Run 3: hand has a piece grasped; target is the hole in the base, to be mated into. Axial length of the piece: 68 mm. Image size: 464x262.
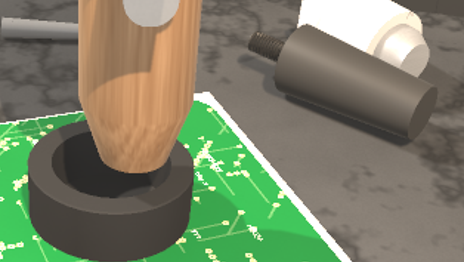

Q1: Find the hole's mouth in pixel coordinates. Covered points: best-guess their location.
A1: (111, 162)

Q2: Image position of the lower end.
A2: (133, 154)

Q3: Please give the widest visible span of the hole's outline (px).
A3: 120 px

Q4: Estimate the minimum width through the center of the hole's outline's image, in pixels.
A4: 68 px

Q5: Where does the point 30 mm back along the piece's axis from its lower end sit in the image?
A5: (138, 48)

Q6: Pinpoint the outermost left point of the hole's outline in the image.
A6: (51, 158)

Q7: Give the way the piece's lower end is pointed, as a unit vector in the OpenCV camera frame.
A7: [-0.06, 0.80, 0.59]

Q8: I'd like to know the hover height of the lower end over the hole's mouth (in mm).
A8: 7.3 mm

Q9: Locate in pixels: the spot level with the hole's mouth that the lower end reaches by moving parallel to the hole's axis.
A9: (132, 177)

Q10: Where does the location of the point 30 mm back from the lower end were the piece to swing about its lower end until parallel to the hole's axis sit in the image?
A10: (139, 50)

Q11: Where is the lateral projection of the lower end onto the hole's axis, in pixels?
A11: (112, 139)

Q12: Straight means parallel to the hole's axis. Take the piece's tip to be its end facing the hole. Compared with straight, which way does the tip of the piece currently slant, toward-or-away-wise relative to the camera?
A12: Toward the camera

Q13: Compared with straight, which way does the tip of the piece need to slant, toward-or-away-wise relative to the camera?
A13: Away from the camera

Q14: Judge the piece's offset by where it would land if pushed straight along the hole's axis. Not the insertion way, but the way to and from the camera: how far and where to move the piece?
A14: 6.7 mm farther from the camera

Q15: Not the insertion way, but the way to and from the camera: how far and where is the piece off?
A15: 6.7 mm too close to the camera
